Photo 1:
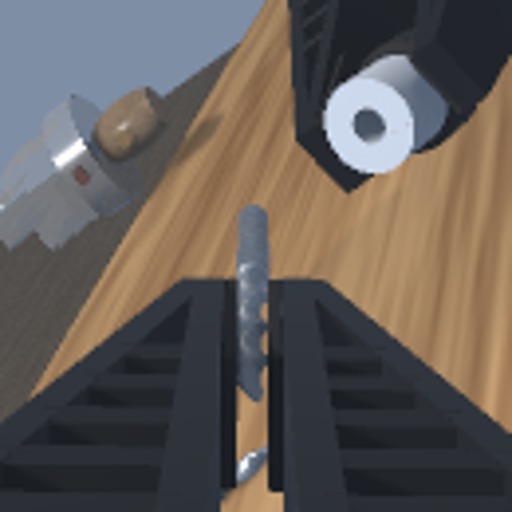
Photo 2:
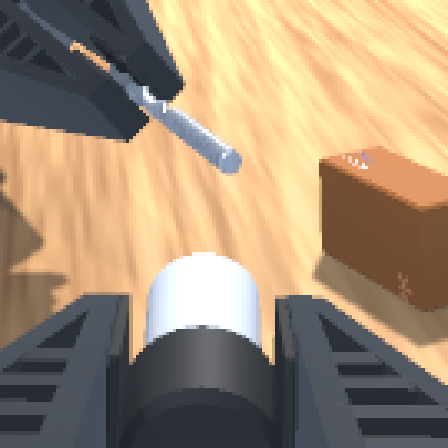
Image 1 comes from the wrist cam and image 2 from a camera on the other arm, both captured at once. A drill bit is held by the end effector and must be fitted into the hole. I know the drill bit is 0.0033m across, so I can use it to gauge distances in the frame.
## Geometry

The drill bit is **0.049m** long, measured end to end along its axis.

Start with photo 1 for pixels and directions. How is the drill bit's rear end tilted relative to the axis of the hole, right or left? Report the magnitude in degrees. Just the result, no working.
right, 25°
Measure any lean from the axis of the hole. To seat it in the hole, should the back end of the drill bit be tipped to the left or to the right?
left
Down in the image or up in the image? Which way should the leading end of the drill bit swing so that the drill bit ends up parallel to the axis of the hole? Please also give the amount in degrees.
up, 5°
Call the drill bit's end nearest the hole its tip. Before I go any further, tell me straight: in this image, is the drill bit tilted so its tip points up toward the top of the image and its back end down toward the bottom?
No
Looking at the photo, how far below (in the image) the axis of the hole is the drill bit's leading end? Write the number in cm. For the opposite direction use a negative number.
0.3
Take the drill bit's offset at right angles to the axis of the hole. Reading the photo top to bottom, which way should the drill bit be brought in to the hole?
Toward the top
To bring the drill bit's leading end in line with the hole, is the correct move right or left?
right
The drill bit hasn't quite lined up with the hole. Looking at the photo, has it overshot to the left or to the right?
It has overshot to the left.
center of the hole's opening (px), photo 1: (369,126)
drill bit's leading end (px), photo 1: (253,218)
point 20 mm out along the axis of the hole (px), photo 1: (307,172)
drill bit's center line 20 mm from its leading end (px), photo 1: (253,273)
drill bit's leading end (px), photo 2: (231,163)
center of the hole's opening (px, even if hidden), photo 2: (203,301)
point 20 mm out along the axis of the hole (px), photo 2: (205,201)
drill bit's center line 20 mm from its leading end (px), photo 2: (176,121)
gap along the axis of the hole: 3.0 cm
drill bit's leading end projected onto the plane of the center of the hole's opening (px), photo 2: (233,306)
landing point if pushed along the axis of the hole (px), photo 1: (353,143)
